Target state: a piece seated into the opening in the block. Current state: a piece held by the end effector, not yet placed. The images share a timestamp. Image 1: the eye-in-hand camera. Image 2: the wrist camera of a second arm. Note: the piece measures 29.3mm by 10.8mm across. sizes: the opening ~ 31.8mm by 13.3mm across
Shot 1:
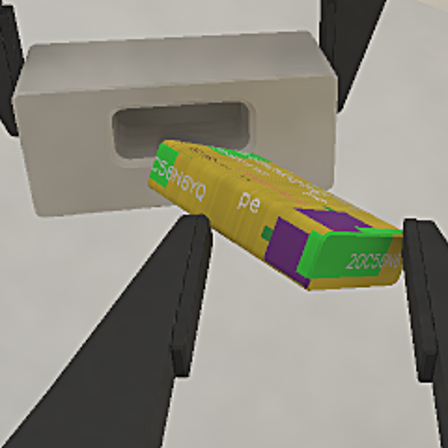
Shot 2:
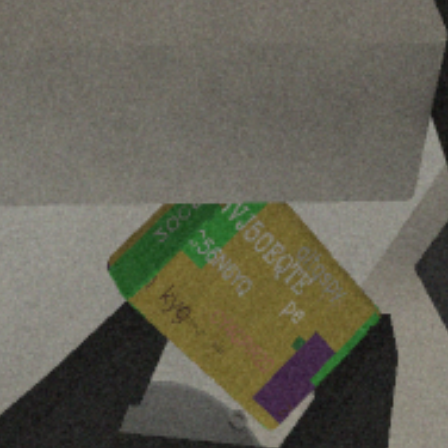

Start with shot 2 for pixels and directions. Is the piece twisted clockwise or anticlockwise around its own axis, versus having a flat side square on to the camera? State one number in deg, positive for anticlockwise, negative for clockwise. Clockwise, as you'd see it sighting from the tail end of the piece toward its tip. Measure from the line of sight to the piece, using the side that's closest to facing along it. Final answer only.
5
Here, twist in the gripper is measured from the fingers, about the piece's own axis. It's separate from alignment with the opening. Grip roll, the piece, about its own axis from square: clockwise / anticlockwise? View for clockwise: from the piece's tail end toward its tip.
Clockwise
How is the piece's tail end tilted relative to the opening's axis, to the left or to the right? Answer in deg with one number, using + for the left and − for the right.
-33
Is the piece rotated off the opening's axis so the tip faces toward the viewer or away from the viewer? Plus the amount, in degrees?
1° away
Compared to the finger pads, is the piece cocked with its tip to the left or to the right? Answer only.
Left
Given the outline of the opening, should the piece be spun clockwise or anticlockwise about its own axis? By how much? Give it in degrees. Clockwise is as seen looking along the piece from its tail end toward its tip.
28° anticlockwise
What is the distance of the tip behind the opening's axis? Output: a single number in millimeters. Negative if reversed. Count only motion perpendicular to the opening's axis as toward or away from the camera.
-0.1
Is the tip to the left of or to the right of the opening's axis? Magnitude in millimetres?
3.9 mm right
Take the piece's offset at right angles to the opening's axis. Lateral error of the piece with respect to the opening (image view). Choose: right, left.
Right
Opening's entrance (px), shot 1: x=183, y=133
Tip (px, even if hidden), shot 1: x=205, y=169
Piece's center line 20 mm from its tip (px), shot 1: x=268, y=206
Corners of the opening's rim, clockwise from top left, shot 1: x=109, y=112, x=249, y=103, x=250, y=152, x=116, y=163
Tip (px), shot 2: x=179, y=216
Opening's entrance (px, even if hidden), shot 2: x=154, y=138
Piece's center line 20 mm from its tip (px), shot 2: x=242, y=281
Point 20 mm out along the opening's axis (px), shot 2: x=155, y=224
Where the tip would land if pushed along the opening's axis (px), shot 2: x=179, y=138
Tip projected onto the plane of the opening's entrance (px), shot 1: x=199, y=131
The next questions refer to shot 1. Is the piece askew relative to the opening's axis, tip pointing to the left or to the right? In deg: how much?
33° left
